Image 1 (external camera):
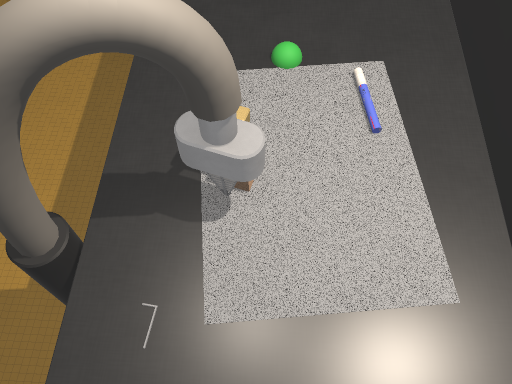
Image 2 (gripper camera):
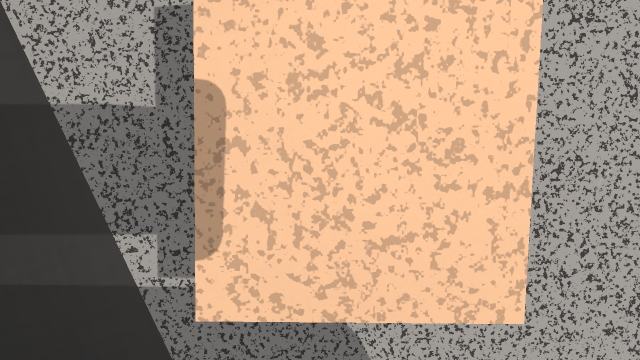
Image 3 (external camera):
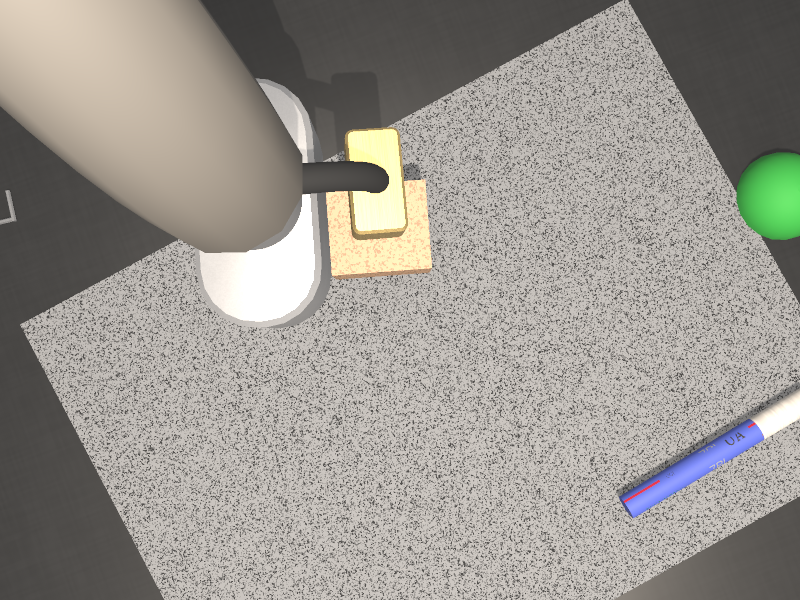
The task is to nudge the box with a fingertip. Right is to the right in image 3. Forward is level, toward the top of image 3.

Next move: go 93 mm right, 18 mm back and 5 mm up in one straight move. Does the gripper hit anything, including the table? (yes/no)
yes
